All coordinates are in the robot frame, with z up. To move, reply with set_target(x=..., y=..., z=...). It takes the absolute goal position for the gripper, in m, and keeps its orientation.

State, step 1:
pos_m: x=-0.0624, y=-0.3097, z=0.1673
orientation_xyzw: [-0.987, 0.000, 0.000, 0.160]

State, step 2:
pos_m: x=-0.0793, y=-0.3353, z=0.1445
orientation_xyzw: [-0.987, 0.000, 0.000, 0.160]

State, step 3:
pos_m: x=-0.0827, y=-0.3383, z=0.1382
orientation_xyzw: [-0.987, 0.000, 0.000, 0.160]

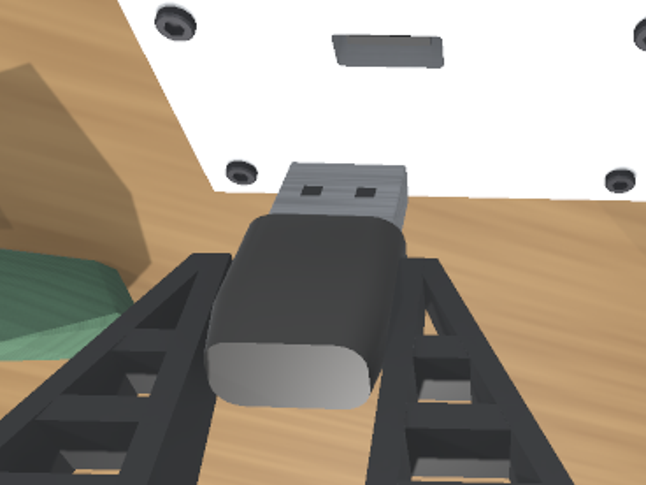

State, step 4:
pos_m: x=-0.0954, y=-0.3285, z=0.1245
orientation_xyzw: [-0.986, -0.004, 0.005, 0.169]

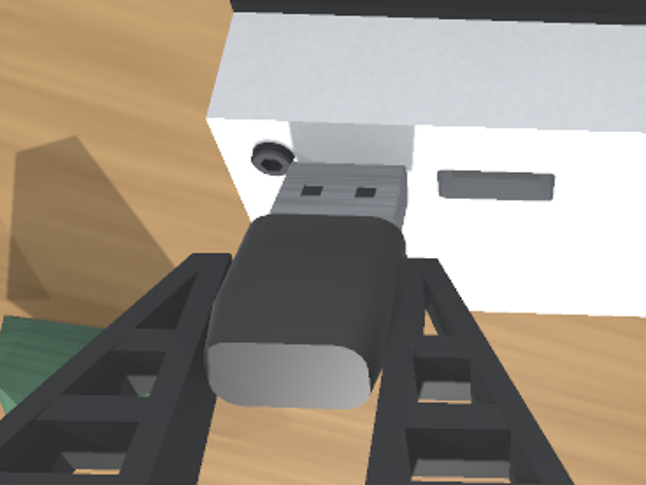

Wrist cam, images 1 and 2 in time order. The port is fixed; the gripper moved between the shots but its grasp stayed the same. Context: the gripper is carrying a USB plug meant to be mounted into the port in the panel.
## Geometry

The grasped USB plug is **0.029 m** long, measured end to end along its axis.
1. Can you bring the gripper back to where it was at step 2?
set_target(x=-0.0793, y=-0.3353, z=0.1445)
